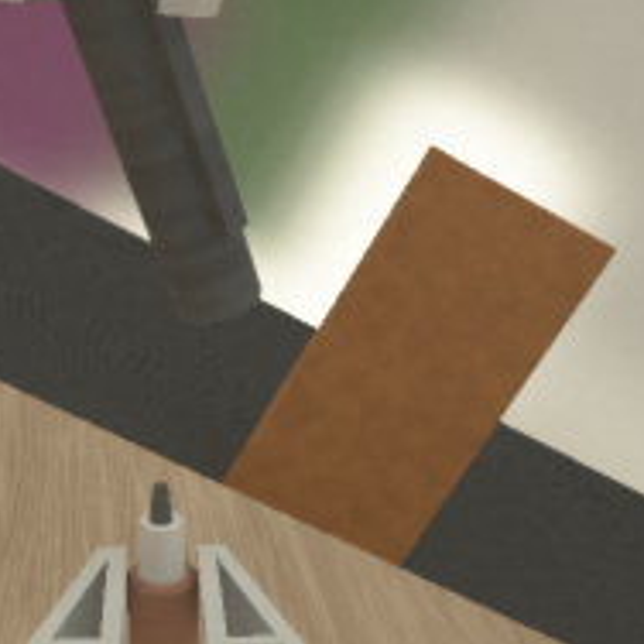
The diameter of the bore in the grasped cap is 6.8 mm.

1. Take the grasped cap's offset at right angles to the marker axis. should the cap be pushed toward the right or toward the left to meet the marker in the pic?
toward the left
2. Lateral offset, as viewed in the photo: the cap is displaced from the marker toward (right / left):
Right
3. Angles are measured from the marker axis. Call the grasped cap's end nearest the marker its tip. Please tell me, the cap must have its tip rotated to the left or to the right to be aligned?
To the left.
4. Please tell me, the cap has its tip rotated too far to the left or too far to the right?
Too far to the right.
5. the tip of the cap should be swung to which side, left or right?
left
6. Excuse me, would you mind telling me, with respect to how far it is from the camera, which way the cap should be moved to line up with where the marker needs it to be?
Farther from the camera
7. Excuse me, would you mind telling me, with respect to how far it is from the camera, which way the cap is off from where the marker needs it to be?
Too near the camera
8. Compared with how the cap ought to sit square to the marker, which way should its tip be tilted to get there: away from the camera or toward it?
Toward it
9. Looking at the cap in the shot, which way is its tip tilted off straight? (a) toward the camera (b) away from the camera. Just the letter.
b
